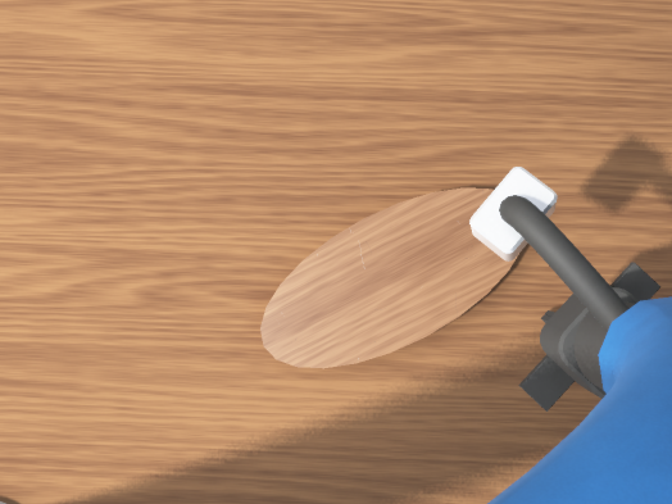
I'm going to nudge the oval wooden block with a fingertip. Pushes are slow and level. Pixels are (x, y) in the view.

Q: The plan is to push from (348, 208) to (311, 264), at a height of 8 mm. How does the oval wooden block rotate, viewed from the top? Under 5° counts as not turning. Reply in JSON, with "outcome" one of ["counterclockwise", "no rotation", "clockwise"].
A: {"outcome": "counterclockwise"}
